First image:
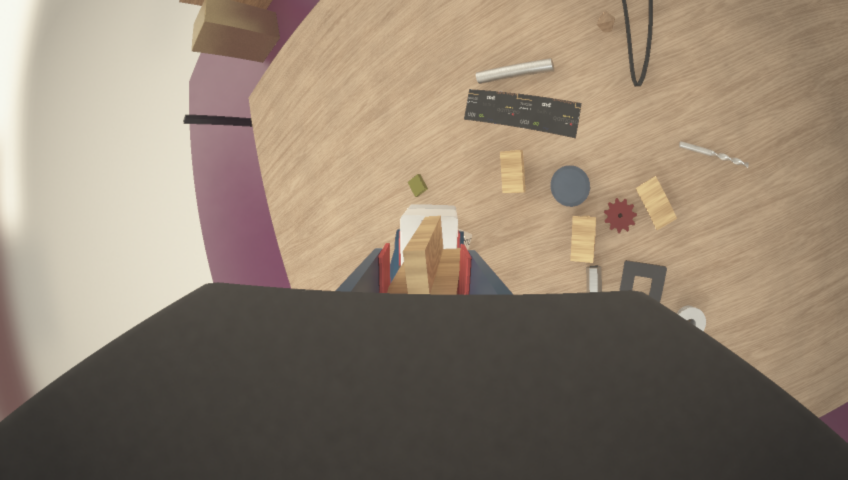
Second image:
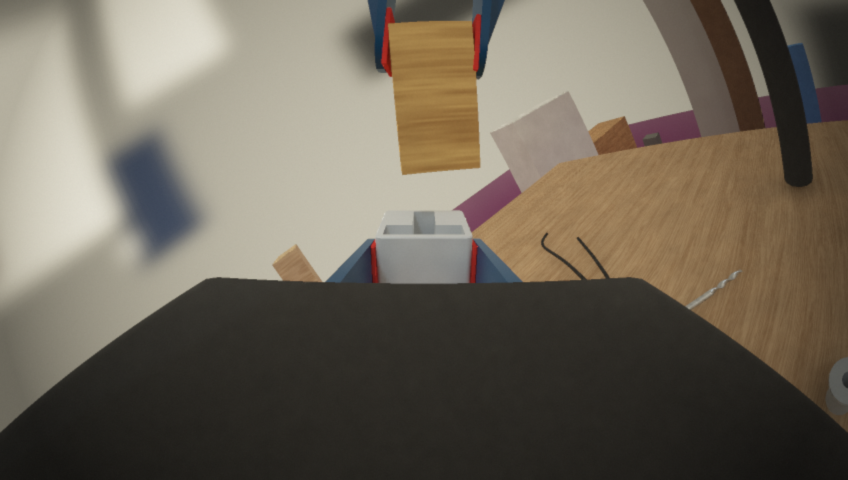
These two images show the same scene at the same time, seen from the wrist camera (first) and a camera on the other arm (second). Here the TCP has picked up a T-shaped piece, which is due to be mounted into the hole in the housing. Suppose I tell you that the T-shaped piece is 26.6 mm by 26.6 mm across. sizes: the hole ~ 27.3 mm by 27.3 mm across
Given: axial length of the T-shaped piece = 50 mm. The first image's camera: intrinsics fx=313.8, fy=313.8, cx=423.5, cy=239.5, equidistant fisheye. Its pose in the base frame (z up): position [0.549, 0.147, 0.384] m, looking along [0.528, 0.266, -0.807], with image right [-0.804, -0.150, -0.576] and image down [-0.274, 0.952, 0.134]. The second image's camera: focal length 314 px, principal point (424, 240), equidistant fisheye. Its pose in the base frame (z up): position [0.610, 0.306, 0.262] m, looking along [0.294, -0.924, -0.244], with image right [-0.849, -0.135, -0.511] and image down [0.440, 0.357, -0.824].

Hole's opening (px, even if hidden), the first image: (428, 243)
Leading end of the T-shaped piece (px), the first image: (435, 241)
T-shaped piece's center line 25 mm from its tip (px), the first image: (428, 260)
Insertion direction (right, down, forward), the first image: [0.08, -0.26, 0.96]
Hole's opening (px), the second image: (424, 221)
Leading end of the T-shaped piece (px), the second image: (436, 164)
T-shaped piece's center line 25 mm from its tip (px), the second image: (431, 97)
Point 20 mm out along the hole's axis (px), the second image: (424, 167)
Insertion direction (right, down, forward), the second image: [0.00, 0.93, 0.36]
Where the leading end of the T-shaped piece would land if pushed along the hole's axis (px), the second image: (435, 216)
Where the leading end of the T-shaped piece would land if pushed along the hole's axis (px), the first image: (436, 232)

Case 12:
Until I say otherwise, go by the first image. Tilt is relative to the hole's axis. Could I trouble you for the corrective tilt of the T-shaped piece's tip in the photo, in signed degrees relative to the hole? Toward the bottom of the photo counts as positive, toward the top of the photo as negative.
+3°

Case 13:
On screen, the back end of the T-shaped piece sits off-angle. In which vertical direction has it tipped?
Down

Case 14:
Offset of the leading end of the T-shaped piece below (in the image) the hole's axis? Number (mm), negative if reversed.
-6.6

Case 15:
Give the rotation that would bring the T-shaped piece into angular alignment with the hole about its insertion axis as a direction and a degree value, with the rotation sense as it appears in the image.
clockwise 6 deg

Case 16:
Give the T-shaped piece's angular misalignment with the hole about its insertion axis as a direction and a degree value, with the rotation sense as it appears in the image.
anticlockwise 6 deg

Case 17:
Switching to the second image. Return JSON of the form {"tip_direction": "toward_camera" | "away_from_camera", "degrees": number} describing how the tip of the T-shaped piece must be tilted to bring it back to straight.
{"tip_direction": "toward_camera", "degrees": 3}

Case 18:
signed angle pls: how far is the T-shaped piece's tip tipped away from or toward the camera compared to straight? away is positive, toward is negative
+3°

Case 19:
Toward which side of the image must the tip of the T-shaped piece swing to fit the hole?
Left

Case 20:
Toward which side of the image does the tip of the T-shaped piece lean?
Right
